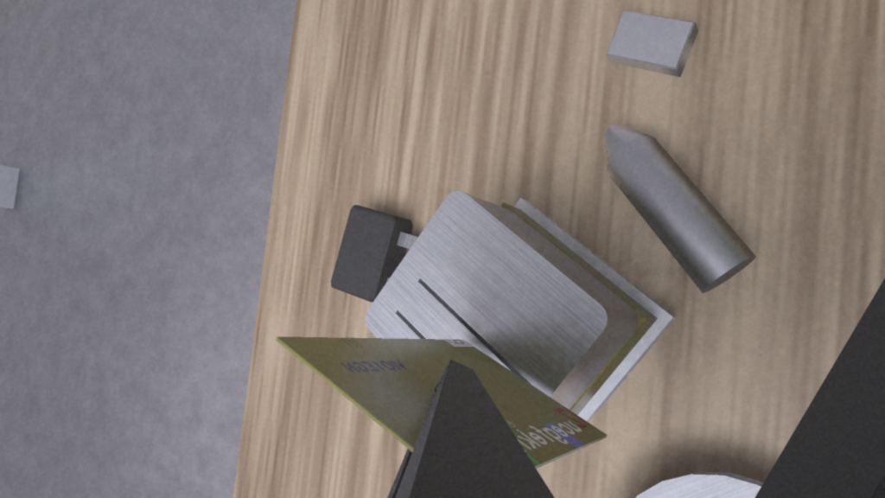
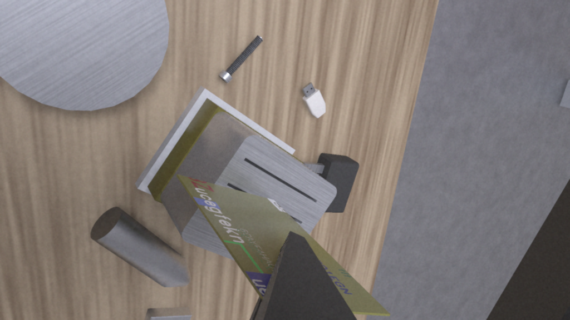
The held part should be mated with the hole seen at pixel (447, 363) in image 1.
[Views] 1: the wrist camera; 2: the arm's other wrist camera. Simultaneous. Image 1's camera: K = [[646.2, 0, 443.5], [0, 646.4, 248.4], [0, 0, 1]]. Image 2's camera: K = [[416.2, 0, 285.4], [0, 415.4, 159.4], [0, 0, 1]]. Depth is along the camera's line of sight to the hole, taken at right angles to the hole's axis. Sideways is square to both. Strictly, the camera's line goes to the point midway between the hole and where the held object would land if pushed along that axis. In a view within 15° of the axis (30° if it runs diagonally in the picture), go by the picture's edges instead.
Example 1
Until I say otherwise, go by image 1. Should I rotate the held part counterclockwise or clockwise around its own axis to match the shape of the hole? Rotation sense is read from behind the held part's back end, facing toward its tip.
Clockwise
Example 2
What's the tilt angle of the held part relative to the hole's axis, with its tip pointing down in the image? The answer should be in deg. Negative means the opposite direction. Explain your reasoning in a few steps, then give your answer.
Tip at (530, 385)
50 mm back along its center line: (452, 396)
If it were straight, that would be at (452, 401)
The difference has a component of 5.2 px up in the image
At about 4.25 px/mm, that's 5.2 / 4.25 = 1.2 mm
Its back end leans asin(1.2 / 50) = 1° that way, so its tip points down in the image
Answer: 1
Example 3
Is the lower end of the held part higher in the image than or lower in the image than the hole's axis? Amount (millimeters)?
10.5 mm lower
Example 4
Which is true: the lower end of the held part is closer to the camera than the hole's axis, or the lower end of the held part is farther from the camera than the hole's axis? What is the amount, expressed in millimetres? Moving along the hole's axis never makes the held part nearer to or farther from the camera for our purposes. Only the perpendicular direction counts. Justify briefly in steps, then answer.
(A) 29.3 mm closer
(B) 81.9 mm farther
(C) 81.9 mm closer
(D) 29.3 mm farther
Image 1: tip at (530, 385), hole at (447, 363)
Image 2: tip at (229, 188), hole at (283, 181)
Let g be the gap along the axis, d the offset away from image 1's camera, and s the offset downward in image 1
s ≈ 10.5 mm
In image 1 it looks -24.6 mm out along the axis: 0.49 g + 0.87 d - 0.04 s = -24.6
In image 2 it looks 18.8 mm across the axis (down is positive): -0.84 d - 0.55 s = 18.8
Solving: g = 2.6 mm, d = -29.3 mm
Answer: A
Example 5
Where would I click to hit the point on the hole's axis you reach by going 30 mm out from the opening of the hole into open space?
(398, 368)
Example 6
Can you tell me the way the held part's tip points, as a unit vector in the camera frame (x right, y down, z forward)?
[0.49, 0.13, 0.86]
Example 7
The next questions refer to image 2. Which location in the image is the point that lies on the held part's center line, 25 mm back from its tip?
(252, 214)
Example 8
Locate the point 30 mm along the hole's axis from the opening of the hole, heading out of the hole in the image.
(315, 208)
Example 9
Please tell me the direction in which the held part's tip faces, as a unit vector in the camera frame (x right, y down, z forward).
[-0.49, -0.39, 0.78]
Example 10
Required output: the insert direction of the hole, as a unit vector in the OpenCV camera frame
[-0.49, -0.37, 0.79]
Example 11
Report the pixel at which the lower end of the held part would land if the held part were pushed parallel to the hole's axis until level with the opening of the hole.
(226, 186)
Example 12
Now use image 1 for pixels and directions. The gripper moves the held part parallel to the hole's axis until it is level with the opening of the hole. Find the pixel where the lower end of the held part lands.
(533, 384)
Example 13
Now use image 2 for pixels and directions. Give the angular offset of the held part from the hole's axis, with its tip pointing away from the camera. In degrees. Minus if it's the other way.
-1
